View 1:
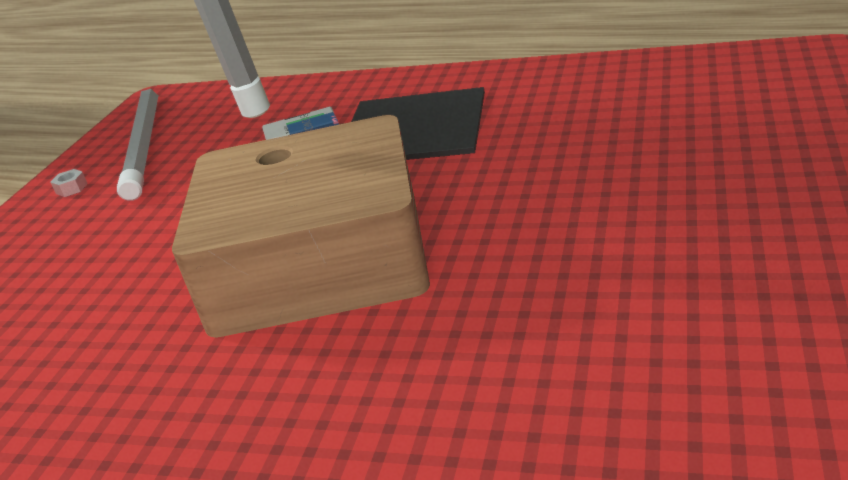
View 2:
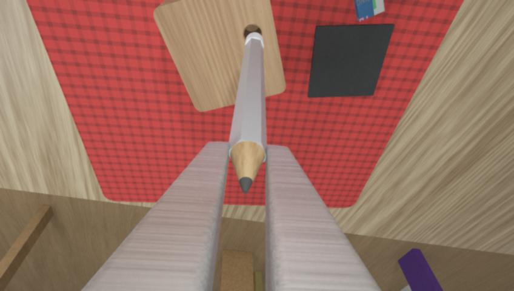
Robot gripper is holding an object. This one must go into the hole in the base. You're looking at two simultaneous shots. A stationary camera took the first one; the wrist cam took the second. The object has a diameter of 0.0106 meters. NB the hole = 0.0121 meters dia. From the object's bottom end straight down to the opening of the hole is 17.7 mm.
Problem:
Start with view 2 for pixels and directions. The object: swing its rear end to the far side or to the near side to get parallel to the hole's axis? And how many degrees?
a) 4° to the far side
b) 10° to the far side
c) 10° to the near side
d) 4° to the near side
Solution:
a
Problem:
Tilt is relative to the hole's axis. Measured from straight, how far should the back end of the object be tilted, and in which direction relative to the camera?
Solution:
4°, away from the camera
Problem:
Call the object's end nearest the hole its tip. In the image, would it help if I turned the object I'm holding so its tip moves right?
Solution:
No
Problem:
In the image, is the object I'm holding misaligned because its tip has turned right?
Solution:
Yes
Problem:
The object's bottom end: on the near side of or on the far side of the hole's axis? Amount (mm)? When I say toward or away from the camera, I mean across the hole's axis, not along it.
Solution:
near side, 1.6 mm
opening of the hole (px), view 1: [274, 155]
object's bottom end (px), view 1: [256, 111]
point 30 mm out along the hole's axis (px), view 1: [250, 79]
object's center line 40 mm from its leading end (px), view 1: [213, 5]
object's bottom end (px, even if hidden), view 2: [254, 41]
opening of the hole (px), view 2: [252, 35]
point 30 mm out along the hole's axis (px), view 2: [254, 51]
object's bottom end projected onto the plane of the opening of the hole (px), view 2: [253, 32]
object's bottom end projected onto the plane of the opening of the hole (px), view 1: [270, 155]
